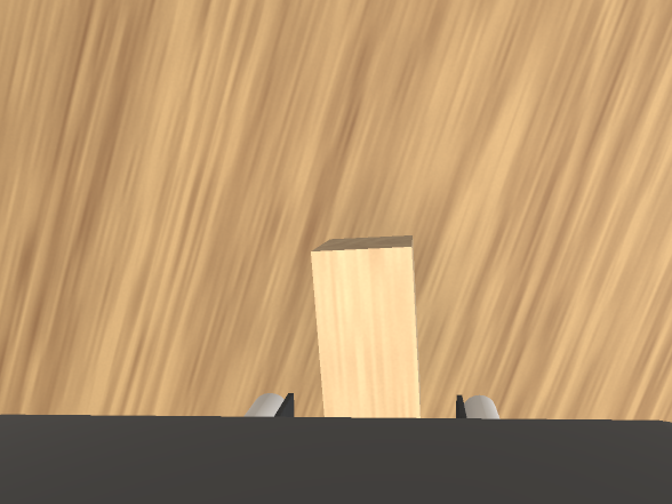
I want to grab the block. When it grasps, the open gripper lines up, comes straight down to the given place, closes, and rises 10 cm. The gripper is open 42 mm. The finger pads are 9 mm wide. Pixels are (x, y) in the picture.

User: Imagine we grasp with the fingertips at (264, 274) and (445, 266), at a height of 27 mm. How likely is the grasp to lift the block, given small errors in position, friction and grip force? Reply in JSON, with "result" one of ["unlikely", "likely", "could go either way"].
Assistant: {"result": "could go either way"}
